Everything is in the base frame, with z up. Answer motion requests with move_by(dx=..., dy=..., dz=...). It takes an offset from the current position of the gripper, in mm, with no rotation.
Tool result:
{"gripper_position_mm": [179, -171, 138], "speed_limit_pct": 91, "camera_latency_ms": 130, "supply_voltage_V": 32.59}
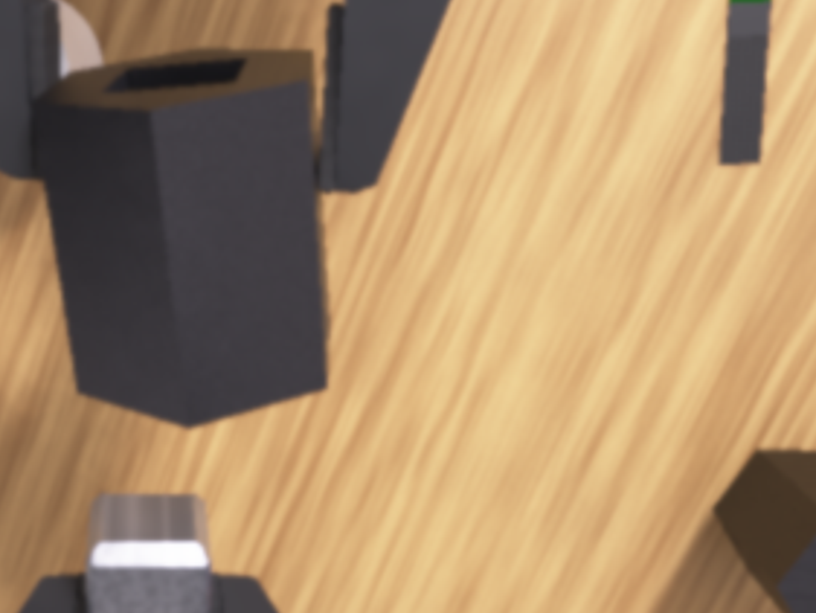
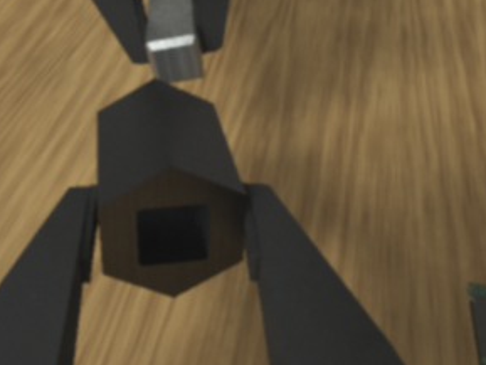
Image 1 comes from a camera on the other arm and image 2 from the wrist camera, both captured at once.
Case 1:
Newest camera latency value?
130 ms
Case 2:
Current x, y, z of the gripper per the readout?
[179, -171, 138]
